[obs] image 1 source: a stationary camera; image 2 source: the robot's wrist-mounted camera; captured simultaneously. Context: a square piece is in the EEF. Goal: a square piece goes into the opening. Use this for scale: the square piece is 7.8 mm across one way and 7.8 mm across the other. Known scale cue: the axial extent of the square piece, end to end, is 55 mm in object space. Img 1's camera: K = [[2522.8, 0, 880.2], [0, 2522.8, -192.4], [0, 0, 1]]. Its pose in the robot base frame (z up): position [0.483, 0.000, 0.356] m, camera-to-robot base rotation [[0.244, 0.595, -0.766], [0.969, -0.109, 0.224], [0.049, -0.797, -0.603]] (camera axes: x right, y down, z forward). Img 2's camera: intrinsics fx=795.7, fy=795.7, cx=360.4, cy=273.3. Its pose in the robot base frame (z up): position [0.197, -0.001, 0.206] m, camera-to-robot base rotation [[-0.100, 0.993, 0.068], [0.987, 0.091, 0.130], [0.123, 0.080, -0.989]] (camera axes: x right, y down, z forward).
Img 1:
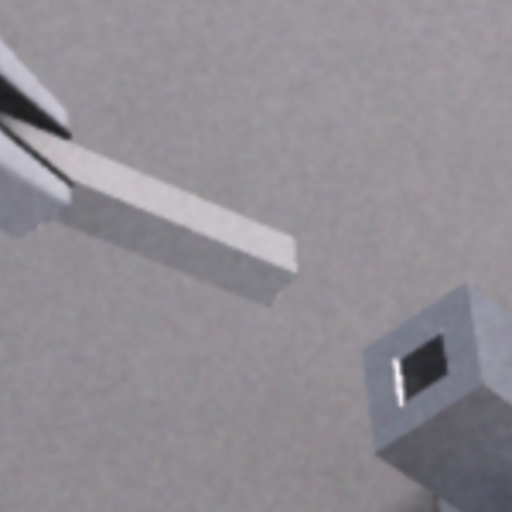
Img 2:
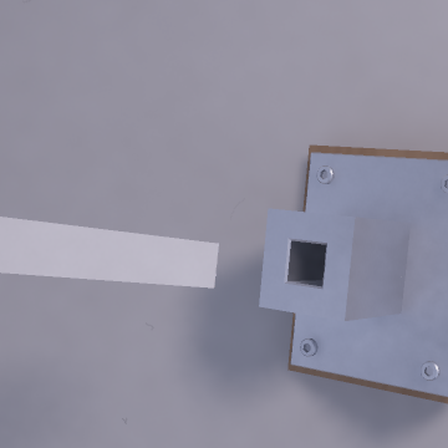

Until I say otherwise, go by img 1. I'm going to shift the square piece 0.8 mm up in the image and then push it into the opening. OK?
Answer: Not yet. Tilt the square piece's back end 11° up in the image and 11° towards the camera, pivoting on its tip. Roll it 2° clockwise, as seen from its back end. Then make that move, and guide it straight in.
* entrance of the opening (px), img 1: (421, 366)
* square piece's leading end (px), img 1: (282, 273)
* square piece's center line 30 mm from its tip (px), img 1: (107, 200)
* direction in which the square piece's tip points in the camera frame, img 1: [0.73, 0.45, 0.51]
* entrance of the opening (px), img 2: (305, 263)
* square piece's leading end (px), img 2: (204, 264)
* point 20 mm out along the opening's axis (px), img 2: (250, 263)
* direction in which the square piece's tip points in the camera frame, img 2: [0.68, 0.07, 0.73]
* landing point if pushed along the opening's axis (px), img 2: (302, 264)
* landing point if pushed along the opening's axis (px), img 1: (417, 369)
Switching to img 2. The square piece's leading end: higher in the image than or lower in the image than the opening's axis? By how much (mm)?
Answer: lower, 0.1 mm
